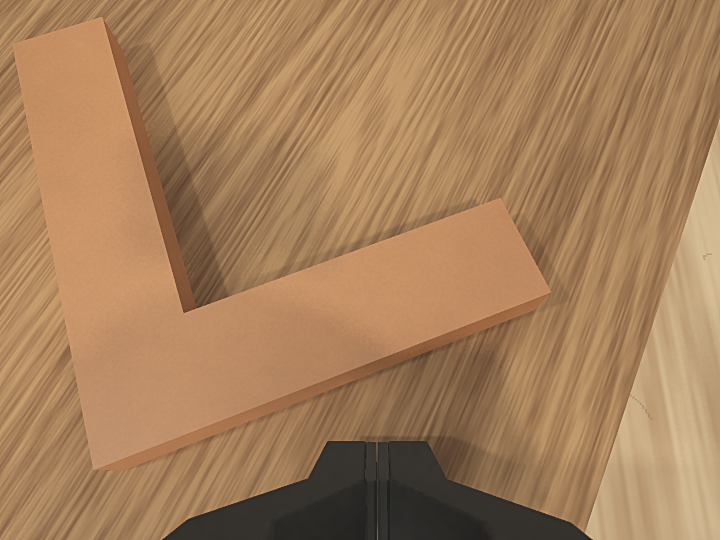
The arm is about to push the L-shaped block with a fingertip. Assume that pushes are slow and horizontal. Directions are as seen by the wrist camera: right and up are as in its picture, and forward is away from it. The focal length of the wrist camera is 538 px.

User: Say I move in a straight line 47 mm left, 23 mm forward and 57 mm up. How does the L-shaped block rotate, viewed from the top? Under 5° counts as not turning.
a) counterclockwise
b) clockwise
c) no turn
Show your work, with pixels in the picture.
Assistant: The push goes from (377, 492) to (195, 236).
In the picture, it goes mostly up.
The center of mass is at (208, 253).
The push's line passes through the center of mass.
Pushing up, through the center of mass, slides it with almost no turn.
Answer: c
